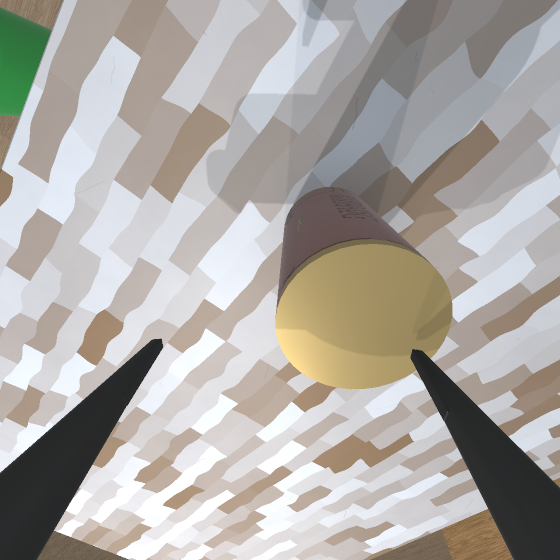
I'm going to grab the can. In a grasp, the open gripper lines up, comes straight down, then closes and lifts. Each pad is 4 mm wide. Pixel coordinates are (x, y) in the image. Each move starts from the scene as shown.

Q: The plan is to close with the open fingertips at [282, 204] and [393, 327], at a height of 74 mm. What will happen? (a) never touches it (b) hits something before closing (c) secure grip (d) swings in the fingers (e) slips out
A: c

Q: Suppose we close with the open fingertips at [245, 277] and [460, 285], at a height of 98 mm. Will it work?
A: Yes

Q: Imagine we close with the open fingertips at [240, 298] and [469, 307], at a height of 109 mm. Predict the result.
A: It's held firmly, and lifts cleanly.
